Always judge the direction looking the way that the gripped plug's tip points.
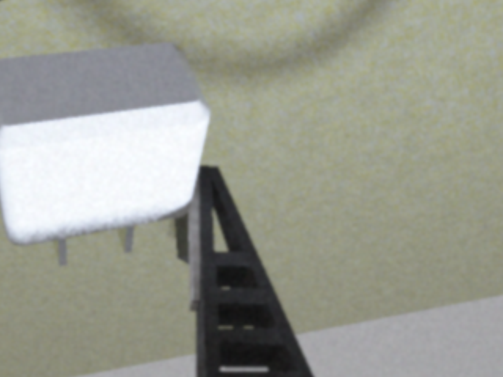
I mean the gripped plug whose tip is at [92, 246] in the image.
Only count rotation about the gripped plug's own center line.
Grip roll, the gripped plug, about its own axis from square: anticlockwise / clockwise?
Anticlockwise
